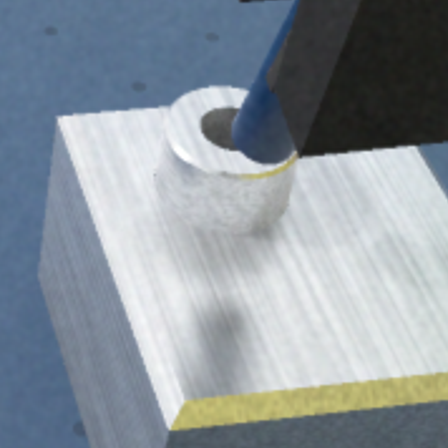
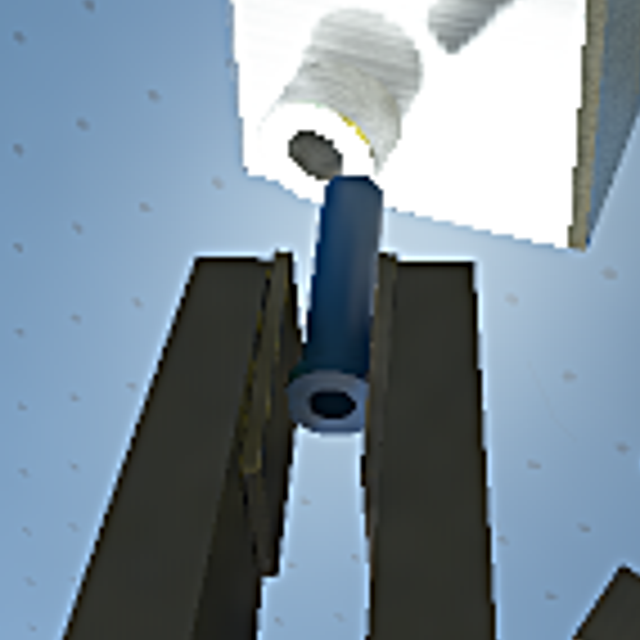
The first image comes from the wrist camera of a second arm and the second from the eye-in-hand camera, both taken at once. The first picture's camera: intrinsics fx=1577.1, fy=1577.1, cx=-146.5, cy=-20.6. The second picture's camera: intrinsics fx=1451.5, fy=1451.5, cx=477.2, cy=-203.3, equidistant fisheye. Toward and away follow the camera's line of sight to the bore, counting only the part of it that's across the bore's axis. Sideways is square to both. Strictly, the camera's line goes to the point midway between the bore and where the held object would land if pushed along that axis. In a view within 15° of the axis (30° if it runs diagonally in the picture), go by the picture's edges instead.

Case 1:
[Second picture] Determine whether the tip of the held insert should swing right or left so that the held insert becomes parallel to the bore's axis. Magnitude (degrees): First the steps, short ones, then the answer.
Tip at (354, 196)
20 mm back along its center line: (339, 331)
If it were straight, that would be at (275, 323)
The difference has a component of 57.6 px right
At about 10.7 px/mm, that's 57.6 / 10.7 = 5.4 mm
Its back end leans asin(5.4 / 20) = 16° that way, so its tip points left
=> right, 16 degrees
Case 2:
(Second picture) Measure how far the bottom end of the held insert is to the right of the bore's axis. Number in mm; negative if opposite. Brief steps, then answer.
Tip at (354, 196), bore at (315, 155)
Gap along the axis ≈ 5.0 mm
Pushed straight in, it lands at (371, 168)
Its miss has a component of 54.2 px right
Scale that way ≈ 9.34 px/mm
Offset = 54.2 / 9.34 = 5.8 mm
=> 5.8
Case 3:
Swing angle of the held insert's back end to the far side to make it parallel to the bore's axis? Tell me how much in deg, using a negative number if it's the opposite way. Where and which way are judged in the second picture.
9
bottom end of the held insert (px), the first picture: (263, 135)
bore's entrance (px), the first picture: (233, 128)
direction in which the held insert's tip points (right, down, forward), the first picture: [-0.06, 0.58, 0.81]
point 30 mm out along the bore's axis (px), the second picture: (190, 340)
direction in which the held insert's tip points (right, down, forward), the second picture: [0.00, -0.41, 0.91]
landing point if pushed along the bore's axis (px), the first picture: (255, 172)
